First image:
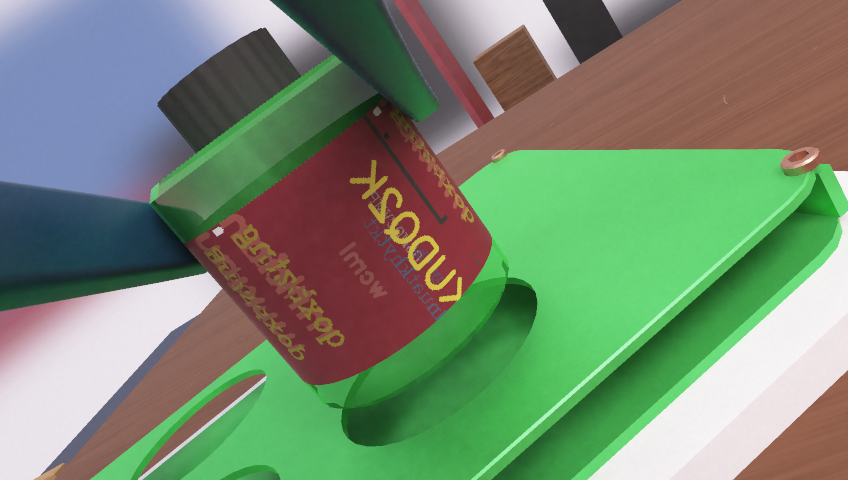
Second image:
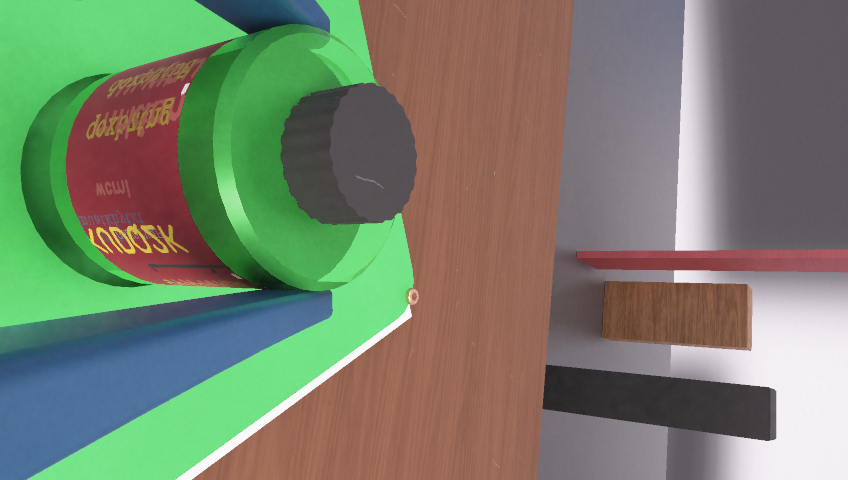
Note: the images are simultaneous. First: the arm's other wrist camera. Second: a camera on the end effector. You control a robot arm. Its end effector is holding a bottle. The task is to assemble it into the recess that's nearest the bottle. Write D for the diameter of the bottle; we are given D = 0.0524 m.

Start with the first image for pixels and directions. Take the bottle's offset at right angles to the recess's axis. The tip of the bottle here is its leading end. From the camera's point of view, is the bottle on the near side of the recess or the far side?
The far side.
